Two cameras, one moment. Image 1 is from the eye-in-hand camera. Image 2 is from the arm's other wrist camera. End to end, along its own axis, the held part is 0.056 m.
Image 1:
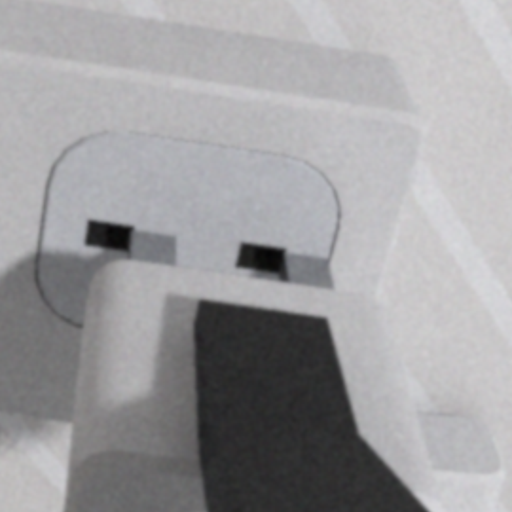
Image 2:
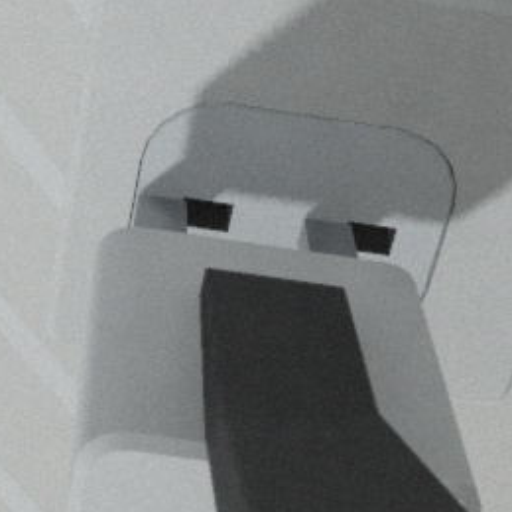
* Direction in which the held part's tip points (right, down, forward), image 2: [0.02, -0.45, 0.89]
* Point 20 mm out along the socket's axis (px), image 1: x=187, y=328
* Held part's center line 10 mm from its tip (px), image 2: x=246, y=261
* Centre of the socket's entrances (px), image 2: x=287, y=226
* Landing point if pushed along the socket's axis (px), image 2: x=242, y=219
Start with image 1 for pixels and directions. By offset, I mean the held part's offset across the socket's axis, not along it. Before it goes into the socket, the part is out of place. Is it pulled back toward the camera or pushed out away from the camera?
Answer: Pushed out
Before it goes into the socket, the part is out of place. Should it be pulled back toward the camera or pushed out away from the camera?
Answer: Pulled back
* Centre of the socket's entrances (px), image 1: x=185, y=247
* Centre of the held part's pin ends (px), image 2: x=242, y=220
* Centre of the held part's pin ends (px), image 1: x=227, y=254
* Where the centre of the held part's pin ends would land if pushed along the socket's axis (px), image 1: x=227, y=253
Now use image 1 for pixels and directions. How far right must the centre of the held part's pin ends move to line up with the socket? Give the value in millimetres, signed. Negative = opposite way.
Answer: -6.0
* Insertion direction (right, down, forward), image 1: [0.02, -0.45, 0.89]
